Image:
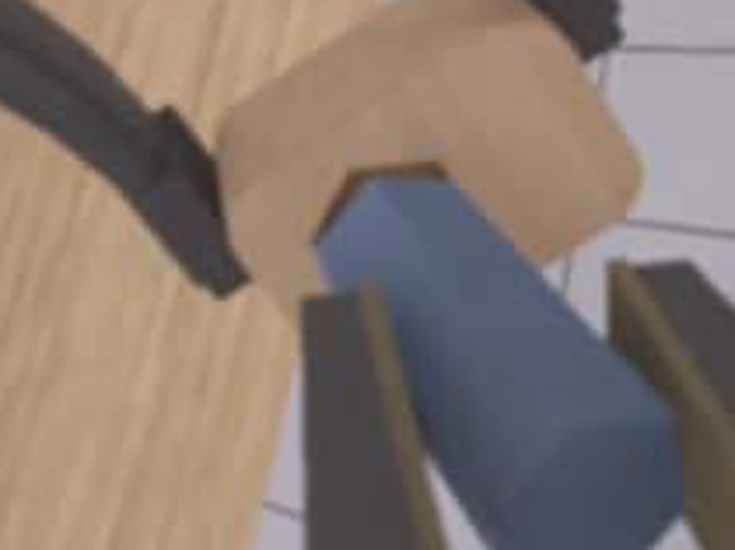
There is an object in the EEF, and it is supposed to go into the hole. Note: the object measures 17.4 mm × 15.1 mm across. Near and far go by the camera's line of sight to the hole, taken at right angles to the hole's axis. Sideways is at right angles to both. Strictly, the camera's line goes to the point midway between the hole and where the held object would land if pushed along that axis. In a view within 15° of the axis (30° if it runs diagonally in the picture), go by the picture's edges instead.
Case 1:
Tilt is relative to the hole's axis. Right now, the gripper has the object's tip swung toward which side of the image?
Left
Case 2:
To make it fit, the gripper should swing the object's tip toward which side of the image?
Right
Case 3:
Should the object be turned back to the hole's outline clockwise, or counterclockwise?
counterclockwise
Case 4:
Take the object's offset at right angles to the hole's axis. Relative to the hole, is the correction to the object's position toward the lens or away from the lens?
Away from the lens
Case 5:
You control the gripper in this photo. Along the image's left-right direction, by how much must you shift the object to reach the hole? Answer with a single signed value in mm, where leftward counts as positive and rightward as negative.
-0.7 mm
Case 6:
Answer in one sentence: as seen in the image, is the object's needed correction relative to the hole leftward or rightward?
Its needed correction is rightward.
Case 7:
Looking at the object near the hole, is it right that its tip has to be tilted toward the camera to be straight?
No
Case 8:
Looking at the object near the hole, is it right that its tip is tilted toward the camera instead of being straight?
Yes
